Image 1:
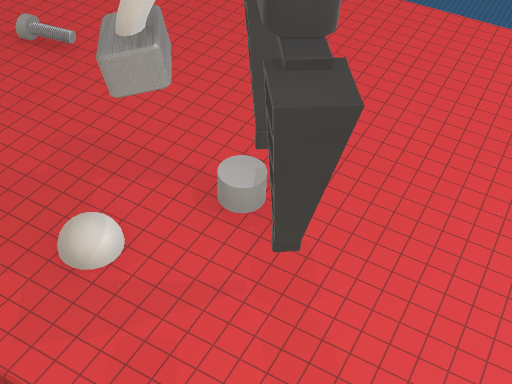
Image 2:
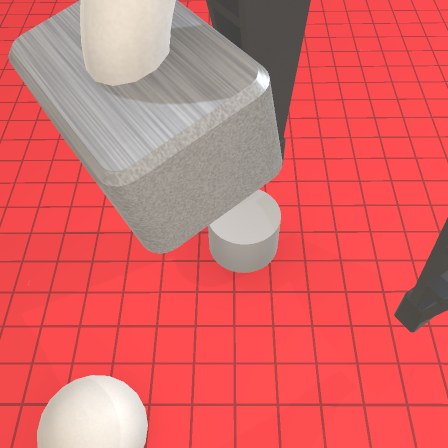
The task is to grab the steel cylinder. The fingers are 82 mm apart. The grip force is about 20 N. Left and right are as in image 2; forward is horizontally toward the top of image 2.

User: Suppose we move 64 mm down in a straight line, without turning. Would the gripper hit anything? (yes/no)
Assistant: yes
